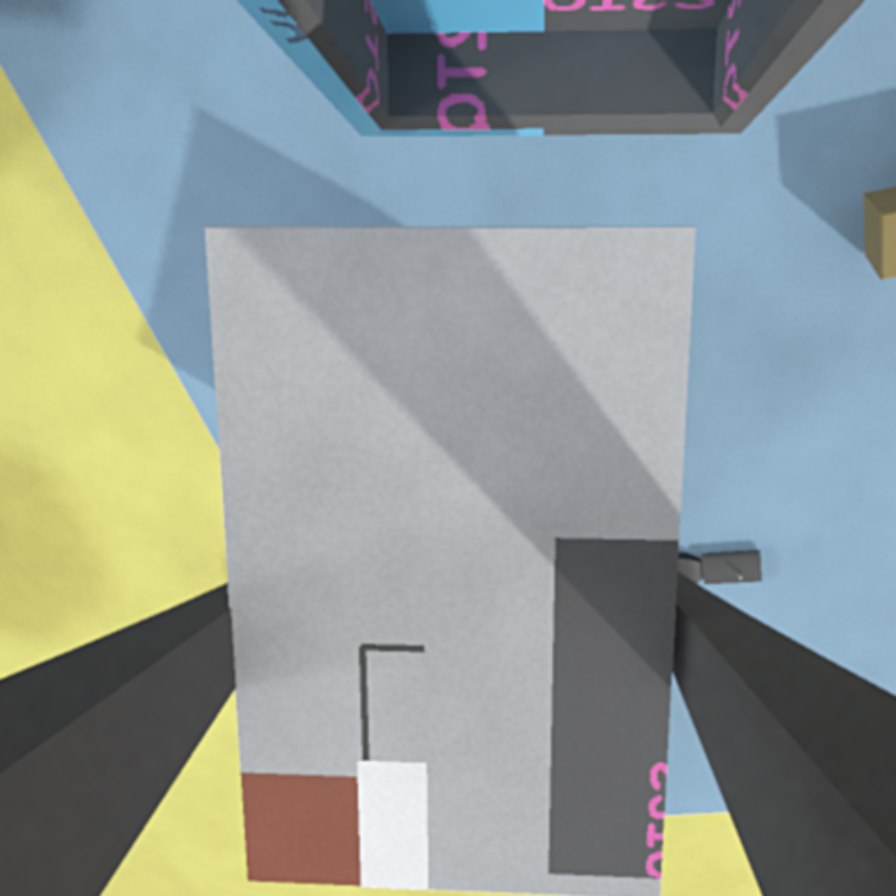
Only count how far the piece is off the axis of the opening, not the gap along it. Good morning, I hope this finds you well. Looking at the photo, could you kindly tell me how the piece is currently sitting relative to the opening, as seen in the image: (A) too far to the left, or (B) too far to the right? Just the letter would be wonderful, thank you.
A
